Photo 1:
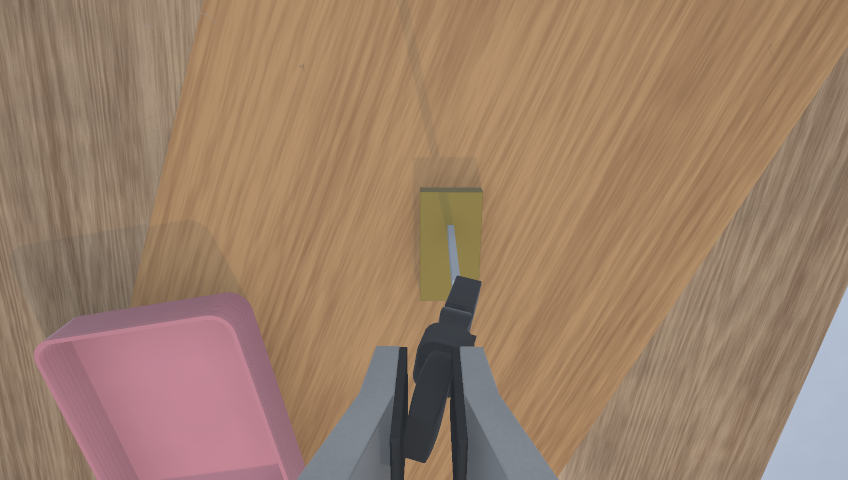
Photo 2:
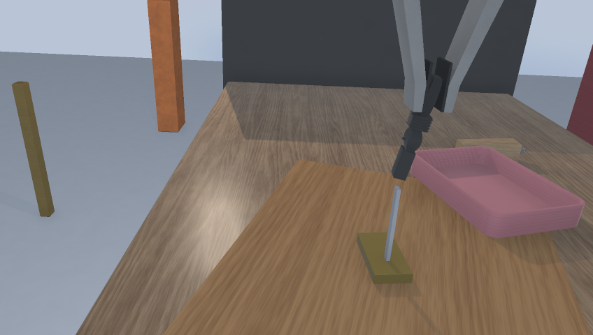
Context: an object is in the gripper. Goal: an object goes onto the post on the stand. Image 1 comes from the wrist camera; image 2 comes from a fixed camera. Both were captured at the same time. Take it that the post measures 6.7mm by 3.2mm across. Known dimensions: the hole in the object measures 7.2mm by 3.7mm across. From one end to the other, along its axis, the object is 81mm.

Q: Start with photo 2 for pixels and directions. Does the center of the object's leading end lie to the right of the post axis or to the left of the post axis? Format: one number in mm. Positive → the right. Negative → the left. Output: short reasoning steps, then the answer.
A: Leading end at (398, 175), post at (397, 188)
Gap along the axis ≈ 12.8 mm
Pushed straight on, it lands at (395, 190)
Its miss has a component of 1.6 px to the left
Scale that way ≈ 1.28 px/mm
Offset = 1.6 / 1.28 = 1.2 mm
So: -1.2

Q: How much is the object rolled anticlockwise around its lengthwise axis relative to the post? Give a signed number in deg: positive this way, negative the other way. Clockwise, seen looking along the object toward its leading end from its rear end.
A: -9

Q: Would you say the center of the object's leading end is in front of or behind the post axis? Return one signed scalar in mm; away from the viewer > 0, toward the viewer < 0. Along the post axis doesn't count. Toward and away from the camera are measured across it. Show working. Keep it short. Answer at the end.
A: Photo 2: leading end at (398, 175), post at (397, 188)
Photo 1: leading end at (465, 293), post at (456, 288)
Let g be the gap along the axis, d the offset away from photo 2's camera, and s the offset to the right in photo 2
s ≈ -1.3 mm
In photo 2 it looks 9.4 mm out along the axis: 0.9 g + 0.43 d = 9.4
In photo 1 it looks 2.4 mm out along the axis: 0.44 g + 0.79 d - 0.42 s = 2.4
Solving: g = 12.7 mm, d = -4.7 mm
So: -4.7

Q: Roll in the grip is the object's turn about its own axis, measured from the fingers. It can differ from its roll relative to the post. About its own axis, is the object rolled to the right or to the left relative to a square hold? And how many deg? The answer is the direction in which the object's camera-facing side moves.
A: left, 9 degrees

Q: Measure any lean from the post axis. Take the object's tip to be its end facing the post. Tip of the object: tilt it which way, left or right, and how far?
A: 11° to the right

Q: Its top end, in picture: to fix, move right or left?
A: left
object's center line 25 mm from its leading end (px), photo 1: (455, 324)
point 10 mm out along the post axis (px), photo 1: (457, 299)
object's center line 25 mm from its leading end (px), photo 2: (409, 147)
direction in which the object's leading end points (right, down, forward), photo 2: [-0.24, 0.88, 0.40]
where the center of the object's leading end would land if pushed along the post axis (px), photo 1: (463, 279)
